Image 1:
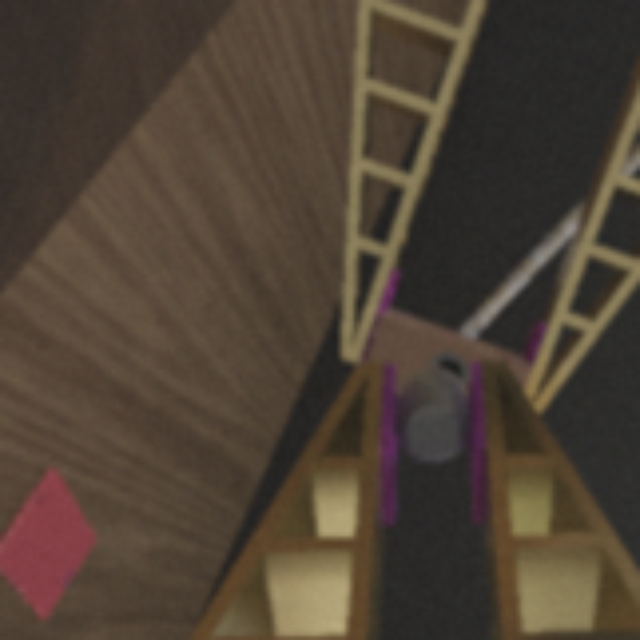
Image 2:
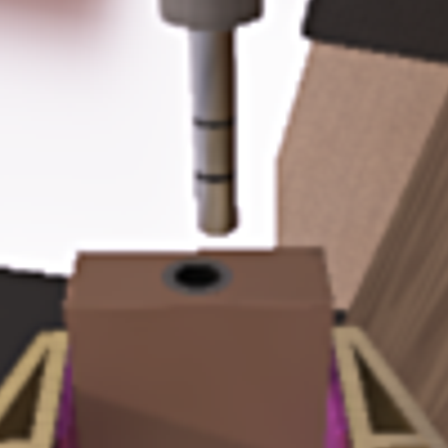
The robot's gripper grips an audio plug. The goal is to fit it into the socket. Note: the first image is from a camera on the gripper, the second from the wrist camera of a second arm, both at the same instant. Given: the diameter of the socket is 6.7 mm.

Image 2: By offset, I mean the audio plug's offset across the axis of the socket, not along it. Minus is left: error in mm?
3.0 mm
